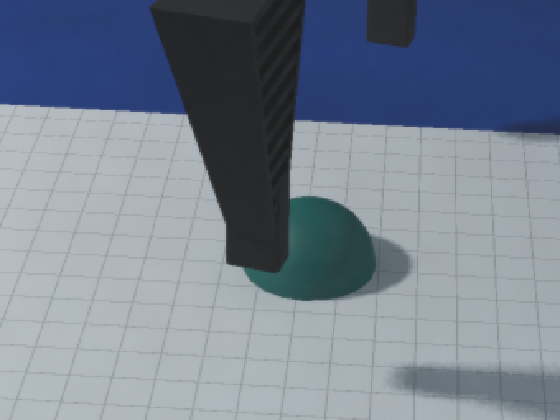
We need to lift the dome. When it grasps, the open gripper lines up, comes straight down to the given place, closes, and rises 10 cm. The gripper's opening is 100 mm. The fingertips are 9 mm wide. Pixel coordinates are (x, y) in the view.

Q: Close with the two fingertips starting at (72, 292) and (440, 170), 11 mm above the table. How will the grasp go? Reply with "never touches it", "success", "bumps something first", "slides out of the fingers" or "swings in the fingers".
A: slides out of the fingers
